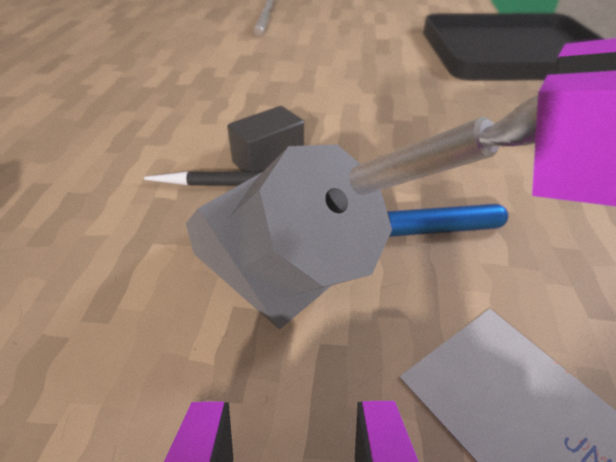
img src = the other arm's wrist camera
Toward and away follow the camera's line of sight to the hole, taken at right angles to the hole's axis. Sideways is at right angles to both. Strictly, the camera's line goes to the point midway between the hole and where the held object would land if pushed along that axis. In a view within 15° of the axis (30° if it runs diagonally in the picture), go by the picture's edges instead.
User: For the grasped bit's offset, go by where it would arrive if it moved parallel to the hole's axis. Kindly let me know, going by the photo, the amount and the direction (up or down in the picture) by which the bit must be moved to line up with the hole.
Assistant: Down, 2 mm

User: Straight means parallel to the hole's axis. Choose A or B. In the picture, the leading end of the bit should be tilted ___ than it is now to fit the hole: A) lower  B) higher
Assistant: A

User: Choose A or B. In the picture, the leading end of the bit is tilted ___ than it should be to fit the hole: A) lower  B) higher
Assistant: B

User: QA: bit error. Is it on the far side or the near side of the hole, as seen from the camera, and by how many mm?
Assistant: Near side, 2 mm

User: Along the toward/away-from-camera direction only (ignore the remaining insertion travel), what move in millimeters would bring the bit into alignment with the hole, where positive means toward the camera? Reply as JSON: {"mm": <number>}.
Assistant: {"mm": -2}

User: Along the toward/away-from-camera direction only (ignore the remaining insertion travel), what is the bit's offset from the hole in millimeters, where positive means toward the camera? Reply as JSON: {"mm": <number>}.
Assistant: {"mm": 2}
